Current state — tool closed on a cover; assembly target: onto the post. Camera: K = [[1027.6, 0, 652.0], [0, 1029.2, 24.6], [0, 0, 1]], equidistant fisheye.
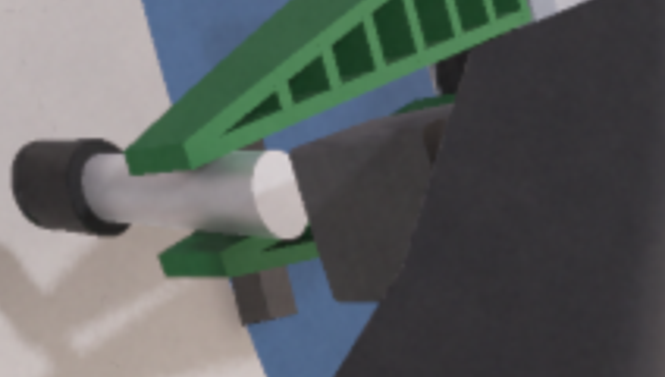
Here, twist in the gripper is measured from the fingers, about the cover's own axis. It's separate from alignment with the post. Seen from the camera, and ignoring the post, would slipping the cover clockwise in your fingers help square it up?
No
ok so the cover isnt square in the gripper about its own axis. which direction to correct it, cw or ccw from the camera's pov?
ccw
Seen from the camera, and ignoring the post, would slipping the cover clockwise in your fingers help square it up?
No
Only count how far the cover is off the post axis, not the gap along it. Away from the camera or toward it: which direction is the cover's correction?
Away from the camera.
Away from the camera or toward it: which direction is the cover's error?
Toward the camera.
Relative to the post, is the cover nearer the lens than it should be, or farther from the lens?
Nearer
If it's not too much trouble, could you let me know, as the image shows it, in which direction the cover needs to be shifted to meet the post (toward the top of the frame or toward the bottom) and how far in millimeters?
Toward the top of the frame, 1.5 mm
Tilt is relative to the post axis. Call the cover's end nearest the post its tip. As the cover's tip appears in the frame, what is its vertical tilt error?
Tip tilted down
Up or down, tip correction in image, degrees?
Up 5°
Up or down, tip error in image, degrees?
Down 5°
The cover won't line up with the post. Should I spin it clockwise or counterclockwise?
Spin it 3° counterclockwise.
